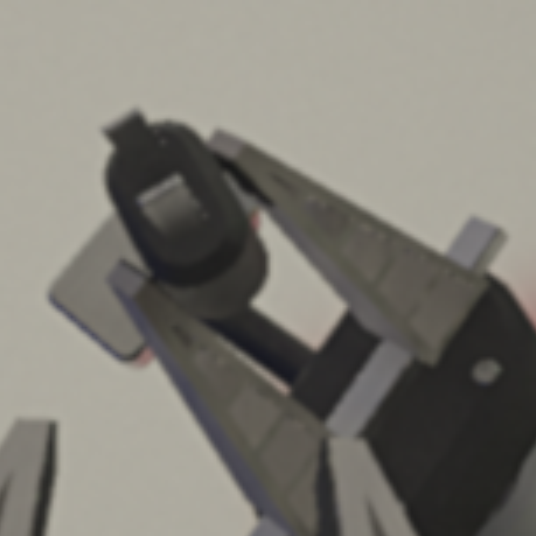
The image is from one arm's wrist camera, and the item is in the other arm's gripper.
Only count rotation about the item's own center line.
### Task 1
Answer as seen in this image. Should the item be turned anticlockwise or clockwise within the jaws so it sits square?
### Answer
anticlockwise
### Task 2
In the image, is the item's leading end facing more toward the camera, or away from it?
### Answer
toward
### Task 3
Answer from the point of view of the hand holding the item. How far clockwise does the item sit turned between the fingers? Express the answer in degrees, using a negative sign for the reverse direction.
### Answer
-25
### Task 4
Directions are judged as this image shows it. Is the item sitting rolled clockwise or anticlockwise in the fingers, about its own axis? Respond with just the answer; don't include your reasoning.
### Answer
clockwise
